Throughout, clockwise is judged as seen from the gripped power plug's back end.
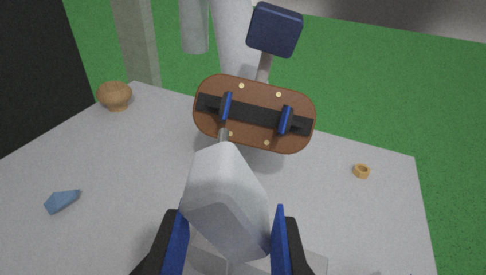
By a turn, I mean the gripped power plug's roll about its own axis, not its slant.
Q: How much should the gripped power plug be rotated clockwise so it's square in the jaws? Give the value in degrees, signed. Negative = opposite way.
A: 31
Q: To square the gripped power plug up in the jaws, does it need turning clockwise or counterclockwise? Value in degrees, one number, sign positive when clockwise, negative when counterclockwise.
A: 31
